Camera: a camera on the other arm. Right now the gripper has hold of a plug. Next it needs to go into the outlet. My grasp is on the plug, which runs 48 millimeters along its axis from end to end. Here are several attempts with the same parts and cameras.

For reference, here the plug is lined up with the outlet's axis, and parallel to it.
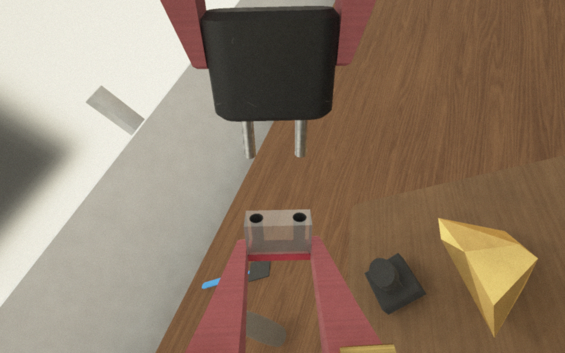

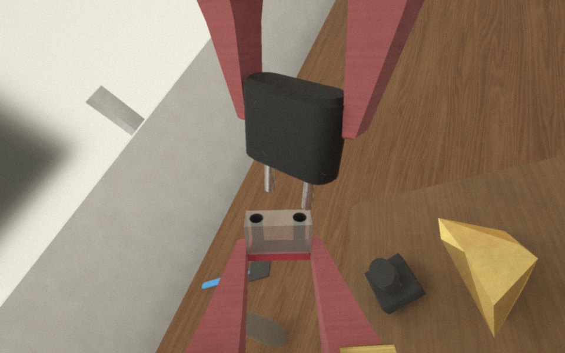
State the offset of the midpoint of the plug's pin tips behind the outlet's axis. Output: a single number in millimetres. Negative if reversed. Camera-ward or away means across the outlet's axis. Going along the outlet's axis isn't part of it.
1
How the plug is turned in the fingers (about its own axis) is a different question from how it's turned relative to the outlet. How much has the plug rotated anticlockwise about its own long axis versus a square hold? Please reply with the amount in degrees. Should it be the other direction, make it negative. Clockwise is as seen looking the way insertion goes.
0
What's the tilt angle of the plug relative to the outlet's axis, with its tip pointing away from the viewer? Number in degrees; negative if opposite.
0
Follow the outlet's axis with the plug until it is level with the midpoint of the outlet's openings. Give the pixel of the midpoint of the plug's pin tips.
(287, 216)

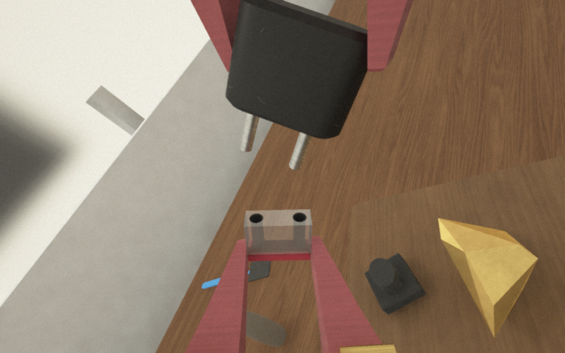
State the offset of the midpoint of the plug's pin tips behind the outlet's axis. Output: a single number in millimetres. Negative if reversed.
-4
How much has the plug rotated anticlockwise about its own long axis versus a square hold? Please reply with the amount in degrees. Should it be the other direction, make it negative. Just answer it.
16
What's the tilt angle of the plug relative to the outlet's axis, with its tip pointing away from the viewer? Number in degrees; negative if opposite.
3
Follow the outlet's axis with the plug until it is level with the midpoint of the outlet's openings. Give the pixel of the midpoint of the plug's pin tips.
(273, 223)

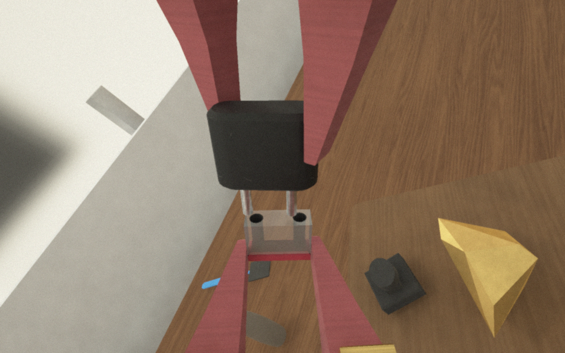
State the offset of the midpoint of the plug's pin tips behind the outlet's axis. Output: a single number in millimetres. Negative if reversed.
0
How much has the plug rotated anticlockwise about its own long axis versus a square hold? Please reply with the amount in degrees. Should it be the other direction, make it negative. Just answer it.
30
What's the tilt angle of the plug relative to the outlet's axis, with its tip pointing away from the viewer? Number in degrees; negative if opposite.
-1
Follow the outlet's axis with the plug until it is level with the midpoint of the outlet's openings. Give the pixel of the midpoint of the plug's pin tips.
(270, 217)

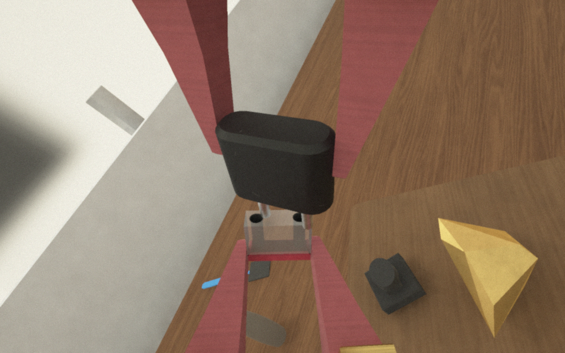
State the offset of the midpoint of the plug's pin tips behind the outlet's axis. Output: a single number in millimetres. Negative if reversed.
-4
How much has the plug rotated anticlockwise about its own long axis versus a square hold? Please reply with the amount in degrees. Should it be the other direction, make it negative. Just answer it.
-1
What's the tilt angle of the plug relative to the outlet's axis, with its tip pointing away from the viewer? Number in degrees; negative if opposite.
10
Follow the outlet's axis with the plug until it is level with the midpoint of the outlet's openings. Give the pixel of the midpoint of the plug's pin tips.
(286, 224)

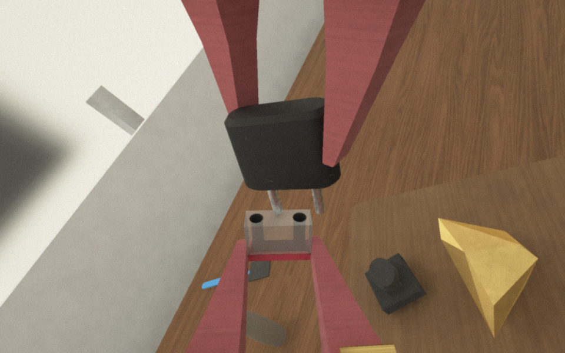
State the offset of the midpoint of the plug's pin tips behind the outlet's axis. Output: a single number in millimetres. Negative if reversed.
1
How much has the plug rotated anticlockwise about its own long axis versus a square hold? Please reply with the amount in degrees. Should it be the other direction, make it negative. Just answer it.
25
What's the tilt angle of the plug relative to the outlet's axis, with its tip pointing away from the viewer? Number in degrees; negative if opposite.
-1
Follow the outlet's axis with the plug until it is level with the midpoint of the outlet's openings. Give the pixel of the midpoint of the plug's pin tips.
(299, 215)

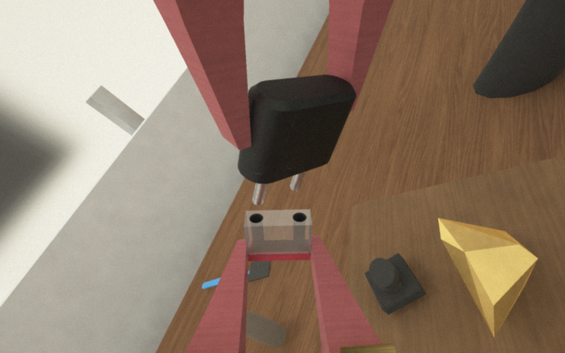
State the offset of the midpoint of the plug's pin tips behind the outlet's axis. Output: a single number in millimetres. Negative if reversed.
0
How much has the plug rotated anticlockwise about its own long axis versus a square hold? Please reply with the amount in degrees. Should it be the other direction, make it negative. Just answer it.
0
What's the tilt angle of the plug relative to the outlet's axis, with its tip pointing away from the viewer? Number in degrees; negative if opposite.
8
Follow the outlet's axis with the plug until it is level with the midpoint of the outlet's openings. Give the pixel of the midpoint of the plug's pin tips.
(277, 217)

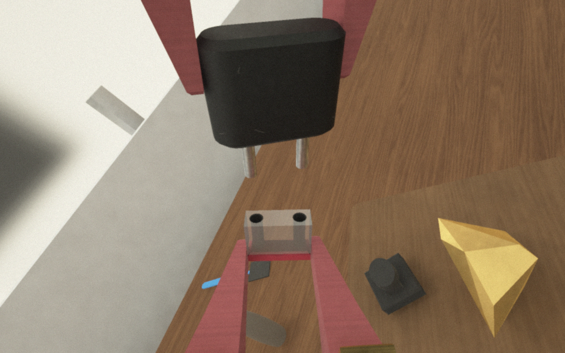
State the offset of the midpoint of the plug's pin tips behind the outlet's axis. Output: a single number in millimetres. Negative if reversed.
-6
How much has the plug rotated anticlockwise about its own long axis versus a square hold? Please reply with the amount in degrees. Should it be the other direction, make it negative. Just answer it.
-7
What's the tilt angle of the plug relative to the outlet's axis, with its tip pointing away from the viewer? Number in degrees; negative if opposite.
8
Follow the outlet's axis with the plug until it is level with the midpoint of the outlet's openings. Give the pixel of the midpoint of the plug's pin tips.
(279, 226)
